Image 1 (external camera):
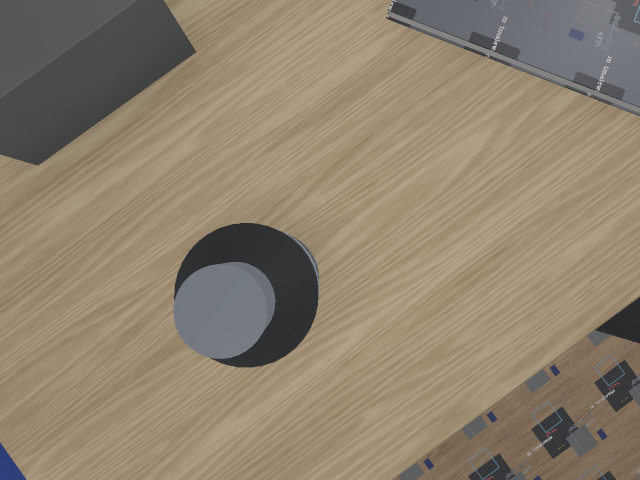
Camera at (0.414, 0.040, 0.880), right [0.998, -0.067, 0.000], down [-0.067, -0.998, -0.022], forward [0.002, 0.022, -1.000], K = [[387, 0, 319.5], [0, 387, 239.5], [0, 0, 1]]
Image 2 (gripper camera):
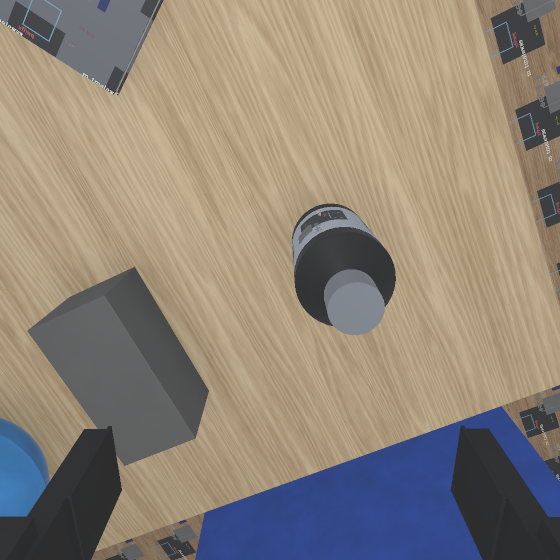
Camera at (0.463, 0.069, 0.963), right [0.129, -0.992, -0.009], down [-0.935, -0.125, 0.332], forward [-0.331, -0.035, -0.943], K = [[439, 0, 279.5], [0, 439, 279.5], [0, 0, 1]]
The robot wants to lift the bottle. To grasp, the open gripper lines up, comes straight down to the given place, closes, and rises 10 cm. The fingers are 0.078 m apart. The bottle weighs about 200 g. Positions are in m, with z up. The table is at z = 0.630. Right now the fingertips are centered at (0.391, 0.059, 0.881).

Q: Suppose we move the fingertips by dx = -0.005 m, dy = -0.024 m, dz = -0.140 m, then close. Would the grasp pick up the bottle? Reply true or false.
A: true

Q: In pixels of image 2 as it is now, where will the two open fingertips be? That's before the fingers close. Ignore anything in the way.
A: (255, 284) and (400, 283)
